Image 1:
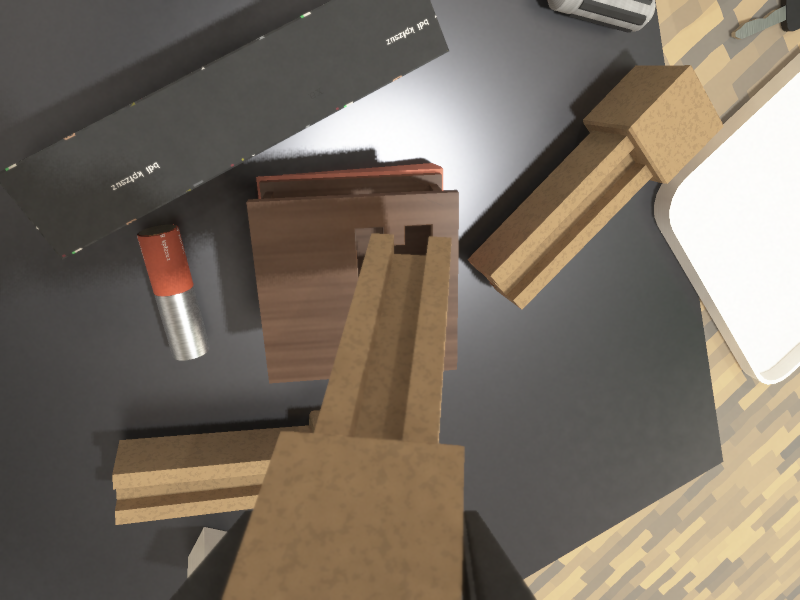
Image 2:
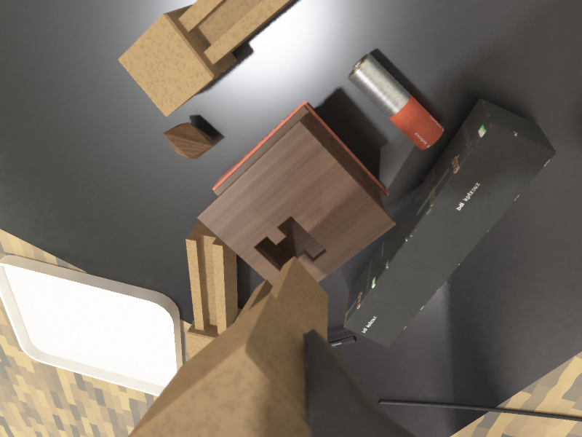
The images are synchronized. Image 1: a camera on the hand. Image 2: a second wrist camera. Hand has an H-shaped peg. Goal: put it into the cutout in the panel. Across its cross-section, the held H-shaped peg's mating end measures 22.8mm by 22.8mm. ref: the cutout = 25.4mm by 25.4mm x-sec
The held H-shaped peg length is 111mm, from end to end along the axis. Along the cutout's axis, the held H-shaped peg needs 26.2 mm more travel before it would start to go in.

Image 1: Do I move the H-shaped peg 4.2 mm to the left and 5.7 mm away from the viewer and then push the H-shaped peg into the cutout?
No. Swing the H-shaped peg's back end 16° to the right and 10° toward the viewer, pivoting on its tip. Then make that move, and push it straight in.
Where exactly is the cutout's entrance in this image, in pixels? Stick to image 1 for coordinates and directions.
(395,263)
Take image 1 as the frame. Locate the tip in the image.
(410,269)
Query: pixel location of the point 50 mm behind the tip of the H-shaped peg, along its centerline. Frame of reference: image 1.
(391,389)
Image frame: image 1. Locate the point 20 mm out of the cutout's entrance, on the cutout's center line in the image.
(401,283)
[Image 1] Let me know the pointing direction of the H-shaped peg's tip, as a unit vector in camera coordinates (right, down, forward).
[0.10, -0.59, 0.80]
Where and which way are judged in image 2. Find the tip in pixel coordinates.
(291,291)
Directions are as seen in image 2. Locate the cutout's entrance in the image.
(290,249)
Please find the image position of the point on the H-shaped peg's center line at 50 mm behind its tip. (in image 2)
(278,334)
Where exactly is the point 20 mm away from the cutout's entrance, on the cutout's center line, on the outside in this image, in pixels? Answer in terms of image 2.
(286,271)
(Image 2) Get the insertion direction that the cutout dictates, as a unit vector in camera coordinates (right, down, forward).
[0.08, -0.42, 0.90]
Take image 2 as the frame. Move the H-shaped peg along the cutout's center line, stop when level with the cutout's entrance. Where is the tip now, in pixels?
(295,261)
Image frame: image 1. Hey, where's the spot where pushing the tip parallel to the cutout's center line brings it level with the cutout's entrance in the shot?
(401,244)
